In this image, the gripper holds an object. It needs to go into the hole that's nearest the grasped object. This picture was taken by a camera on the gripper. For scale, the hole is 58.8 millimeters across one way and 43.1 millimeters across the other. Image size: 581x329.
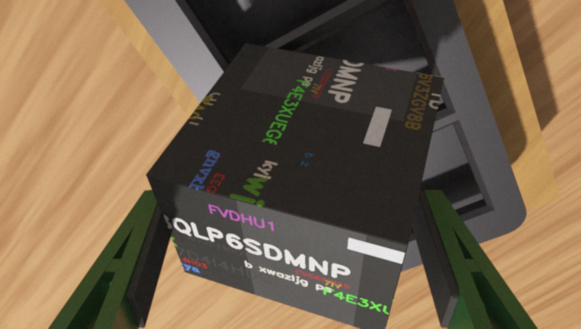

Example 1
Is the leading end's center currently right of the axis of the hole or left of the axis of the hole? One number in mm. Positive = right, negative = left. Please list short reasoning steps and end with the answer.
Leading end at (336,115), hole at (345,98)
Gap along the axis ≈ 15.1 mm
Pushed straight in, it lands at (333,94)
Its miss has a component of 11.5 px left
Scale that way ≈ 2.94 px/mm
Offset = 11.5 / 2.94 = 3.9 mm
Final answer: -3.9

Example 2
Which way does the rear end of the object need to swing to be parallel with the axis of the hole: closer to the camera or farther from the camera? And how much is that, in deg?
Closer, 9°

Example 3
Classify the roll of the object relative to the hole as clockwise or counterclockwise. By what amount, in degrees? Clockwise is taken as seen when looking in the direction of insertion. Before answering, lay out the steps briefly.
Across its leading end, its midline runs from (252,98) to (430,134)
Matched to the hole, that would run from (266,132) to (425,94)
So it's rolled about 29° clockwise
Final answer: Clockwise, 29°

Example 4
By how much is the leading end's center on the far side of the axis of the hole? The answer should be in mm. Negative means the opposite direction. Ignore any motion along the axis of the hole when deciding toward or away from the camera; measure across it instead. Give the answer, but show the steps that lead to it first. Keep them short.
Leading end at (336,115), hole at (345,98)
Gap along the axis ≈ 15.1 mm
Pushed straight in, it lands at (333,94)
Its miss has a component of 6.2 px closer to the camera
Scale that way ≈ 2.64 px/mm
Offset = 6.2 / 2.64 = 2.3 mm
Final answer: -2.3

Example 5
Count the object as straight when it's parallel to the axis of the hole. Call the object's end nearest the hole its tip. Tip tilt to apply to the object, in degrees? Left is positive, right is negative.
+22°

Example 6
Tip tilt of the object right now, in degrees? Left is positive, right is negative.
-22°
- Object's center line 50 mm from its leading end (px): (281,243)
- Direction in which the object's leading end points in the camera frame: [0.34, -0.69, 0.64]
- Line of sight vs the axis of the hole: 27°
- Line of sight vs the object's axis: 43°
